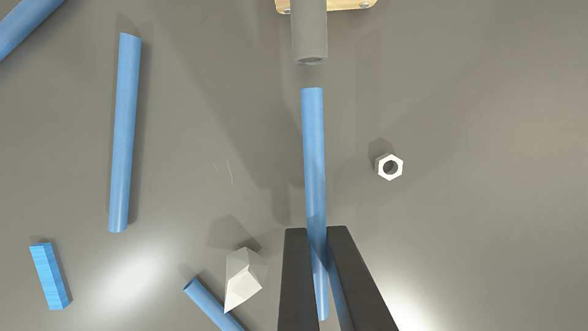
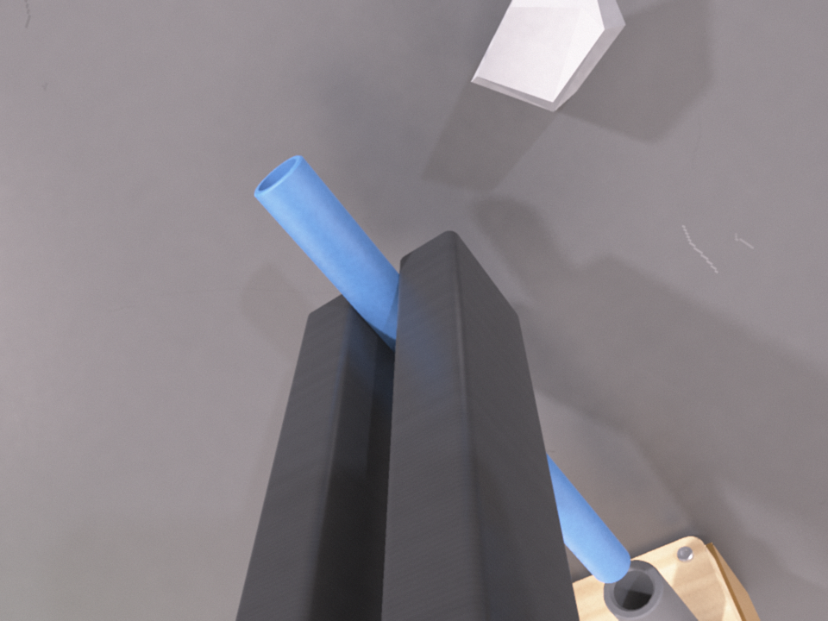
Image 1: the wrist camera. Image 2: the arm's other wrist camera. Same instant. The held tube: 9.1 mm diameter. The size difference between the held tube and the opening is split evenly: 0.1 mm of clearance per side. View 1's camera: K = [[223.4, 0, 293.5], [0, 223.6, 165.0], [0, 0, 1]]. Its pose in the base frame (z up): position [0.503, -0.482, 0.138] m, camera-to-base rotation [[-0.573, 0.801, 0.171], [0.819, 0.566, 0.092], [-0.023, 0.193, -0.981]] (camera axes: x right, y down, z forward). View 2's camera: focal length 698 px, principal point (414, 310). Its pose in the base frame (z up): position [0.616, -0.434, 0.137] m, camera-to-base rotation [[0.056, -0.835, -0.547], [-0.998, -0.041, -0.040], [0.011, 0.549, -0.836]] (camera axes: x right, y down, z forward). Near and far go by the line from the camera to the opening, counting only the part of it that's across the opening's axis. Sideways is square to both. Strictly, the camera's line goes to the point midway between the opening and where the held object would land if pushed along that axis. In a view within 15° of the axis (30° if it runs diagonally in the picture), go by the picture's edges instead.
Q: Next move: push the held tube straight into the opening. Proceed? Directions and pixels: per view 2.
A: Yes. It's lined up and straight, so guide it straight in.
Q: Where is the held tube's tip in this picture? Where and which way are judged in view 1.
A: (311, 89)
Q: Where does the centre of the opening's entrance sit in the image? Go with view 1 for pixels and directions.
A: (310, 61)
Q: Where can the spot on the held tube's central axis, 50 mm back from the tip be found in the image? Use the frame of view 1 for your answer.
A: (315, 202)
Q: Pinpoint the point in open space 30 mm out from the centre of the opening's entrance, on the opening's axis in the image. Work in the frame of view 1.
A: (313, 135)
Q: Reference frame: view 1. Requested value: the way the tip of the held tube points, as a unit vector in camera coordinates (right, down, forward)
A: [-0.05, -0.98, -0.19]
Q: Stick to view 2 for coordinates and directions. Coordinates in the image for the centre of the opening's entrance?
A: (631, 588)
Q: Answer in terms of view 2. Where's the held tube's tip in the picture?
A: (610, 563)
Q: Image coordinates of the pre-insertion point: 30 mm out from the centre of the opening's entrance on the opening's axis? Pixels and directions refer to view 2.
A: (569, 514)
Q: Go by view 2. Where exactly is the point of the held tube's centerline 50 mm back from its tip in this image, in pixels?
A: (490, 423)
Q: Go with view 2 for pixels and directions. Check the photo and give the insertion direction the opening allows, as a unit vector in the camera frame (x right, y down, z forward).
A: [0.57, 0.68, 0.46]
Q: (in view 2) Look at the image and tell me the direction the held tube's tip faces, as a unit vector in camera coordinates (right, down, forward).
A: [0.57, 0.68, 0.46]
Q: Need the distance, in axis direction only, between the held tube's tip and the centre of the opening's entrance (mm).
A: 10.9 mm
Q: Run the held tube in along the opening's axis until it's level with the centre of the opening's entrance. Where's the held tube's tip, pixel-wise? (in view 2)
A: (631, 588)
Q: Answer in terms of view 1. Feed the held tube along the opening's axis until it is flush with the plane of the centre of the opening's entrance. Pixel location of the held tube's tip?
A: (310, 61)
